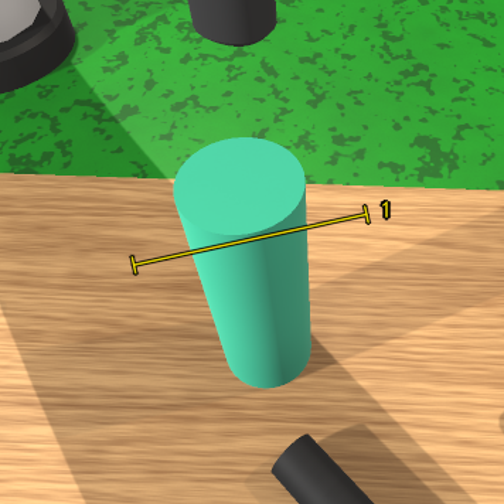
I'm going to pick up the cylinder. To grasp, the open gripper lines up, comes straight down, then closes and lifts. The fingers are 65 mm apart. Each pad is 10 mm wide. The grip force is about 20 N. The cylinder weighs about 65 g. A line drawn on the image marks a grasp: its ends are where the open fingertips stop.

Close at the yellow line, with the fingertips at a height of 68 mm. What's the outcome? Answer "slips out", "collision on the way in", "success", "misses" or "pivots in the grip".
success
